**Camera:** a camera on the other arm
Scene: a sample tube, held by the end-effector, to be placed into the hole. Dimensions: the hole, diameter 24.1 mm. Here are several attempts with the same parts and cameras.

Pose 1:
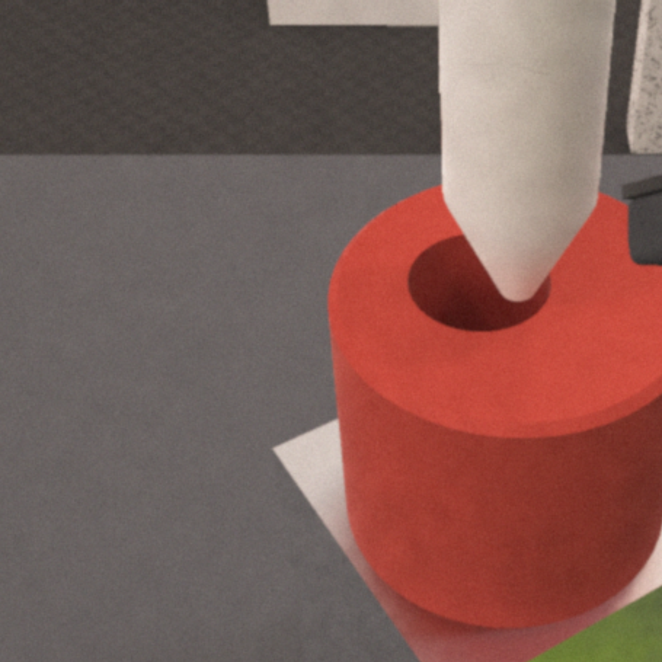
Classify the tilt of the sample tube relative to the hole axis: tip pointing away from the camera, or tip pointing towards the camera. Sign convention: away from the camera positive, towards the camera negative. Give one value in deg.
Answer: +1
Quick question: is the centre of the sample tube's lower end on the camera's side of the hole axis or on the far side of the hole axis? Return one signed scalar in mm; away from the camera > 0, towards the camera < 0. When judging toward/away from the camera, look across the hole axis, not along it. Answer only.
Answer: -5
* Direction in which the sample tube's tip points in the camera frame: [-0.01, 0.67, 0.74]
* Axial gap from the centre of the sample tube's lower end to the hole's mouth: 4 mm

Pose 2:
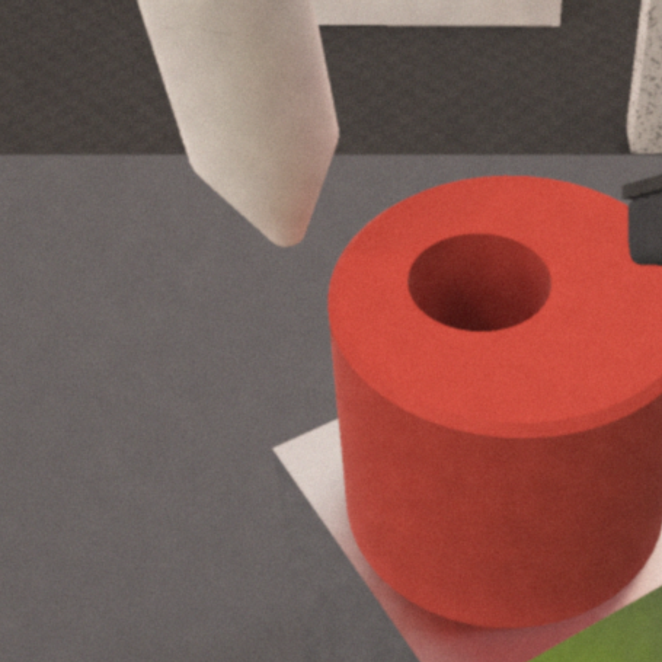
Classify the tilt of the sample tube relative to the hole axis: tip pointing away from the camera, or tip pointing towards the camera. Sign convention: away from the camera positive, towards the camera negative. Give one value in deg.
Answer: +5
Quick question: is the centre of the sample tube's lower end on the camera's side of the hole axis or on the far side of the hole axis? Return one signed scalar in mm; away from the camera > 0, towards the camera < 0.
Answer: +9
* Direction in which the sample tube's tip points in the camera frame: [0.05, 0.61, 0.79]
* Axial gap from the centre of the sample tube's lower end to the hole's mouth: 5 mm
